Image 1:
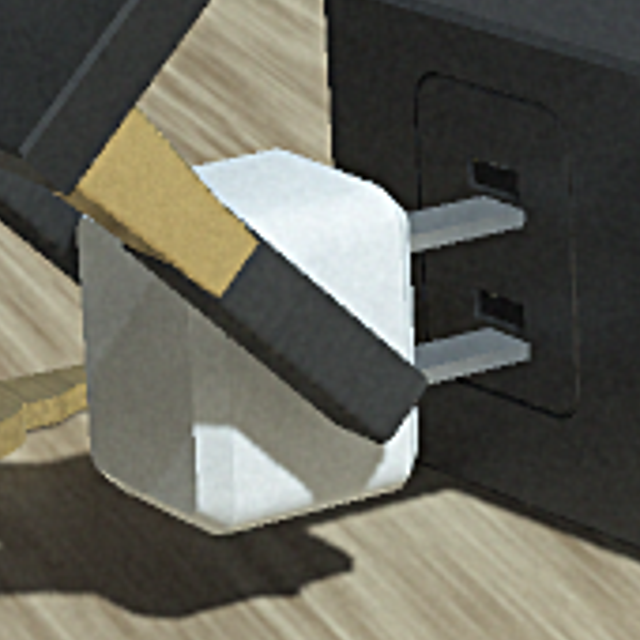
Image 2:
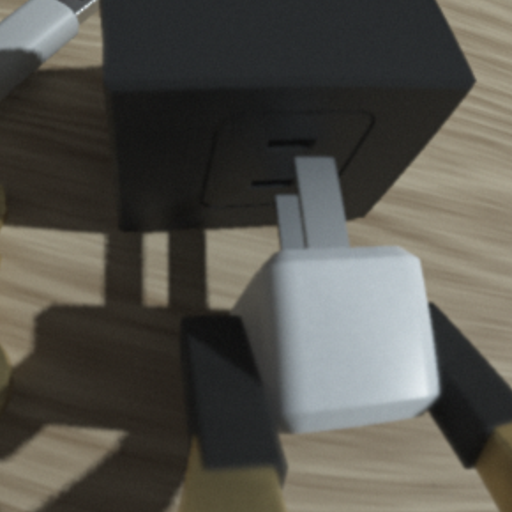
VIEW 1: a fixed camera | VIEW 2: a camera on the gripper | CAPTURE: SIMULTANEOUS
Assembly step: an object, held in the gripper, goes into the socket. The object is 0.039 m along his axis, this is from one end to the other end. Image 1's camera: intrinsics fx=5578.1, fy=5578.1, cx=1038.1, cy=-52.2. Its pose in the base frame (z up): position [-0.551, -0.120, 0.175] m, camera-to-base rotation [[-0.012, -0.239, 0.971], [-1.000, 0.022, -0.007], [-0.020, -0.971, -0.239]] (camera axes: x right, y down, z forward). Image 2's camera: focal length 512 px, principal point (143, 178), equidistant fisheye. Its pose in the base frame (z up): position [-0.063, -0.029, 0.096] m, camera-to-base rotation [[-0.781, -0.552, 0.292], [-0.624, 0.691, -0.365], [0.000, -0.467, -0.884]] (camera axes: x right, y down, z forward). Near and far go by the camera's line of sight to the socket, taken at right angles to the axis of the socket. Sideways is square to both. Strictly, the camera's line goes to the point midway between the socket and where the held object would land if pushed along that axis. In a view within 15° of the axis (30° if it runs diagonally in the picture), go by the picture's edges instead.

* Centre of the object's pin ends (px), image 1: (509, 276)
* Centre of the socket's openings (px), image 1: (495, 244)
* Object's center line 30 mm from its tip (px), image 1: (228, 343)
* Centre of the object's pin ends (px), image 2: (301, 178)
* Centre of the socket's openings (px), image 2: (280, 165)
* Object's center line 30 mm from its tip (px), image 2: (324, 364)
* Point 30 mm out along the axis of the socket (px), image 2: (312, 355)
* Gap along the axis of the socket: 1.4 mm
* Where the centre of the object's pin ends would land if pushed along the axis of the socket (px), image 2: (300, 170)
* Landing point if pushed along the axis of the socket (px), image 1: (522, 273)
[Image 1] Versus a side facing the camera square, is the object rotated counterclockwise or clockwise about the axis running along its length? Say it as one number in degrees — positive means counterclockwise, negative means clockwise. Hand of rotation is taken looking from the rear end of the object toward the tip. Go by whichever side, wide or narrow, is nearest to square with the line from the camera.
-20
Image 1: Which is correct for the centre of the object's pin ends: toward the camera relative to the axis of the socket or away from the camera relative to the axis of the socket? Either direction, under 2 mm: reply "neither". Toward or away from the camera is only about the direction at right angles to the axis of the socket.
Toward
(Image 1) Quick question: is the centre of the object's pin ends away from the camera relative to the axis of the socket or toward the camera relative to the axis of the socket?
Toward
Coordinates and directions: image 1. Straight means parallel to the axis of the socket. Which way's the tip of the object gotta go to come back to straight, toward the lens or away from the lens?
Away
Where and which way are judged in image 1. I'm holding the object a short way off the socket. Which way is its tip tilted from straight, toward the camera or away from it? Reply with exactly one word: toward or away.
toward
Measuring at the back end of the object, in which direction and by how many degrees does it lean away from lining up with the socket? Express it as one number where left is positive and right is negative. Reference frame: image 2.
+3°
